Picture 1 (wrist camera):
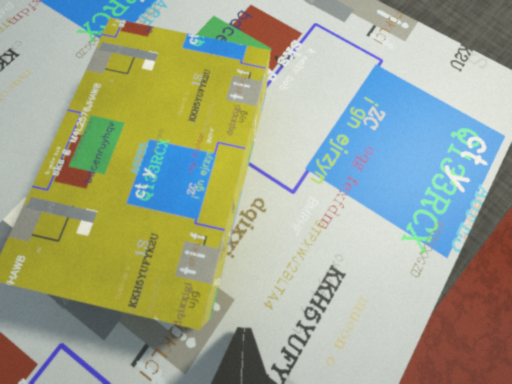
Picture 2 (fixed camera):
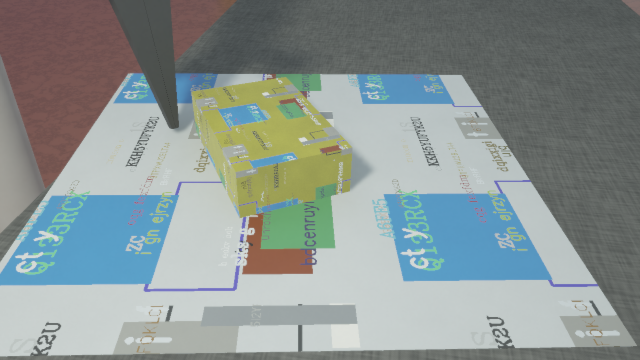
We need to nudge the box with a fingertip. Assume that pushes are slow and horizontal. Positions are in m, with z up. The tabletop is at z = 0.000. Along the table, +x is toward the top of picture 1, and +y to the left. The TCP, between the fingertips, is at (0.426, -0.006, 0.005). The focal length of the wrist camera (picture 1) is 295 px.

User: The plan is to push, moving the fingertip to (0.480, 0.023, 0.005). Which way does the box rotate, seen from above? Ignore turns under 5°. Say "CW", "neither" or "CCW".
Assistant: CW

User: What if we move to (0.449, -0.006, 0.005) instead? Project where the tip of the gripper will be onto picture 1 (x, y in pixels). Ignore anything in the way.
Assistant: (243, 285)
